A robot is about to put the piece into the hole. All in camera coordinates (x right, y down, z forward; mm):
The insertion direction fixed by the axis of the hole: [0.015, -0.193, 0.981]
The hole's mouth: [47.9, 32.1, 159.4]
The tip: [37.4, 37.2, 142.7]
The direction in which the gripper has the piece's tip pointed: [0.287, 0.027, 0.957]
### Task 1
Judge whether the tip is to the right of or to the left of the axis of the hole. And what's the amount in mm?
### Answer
left, 10.3 mm

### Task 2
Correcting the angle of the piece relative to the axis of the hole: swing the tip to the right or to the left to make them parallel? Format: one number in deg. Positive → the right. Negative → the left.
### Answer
-16

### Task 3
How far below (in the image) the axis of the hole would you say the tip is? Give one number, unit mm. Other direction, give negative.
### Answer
1.8

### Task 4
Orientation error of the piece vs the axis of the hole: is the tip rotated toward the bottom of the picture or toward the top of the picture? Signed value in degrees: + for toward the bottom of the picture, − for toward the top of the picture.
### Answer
12
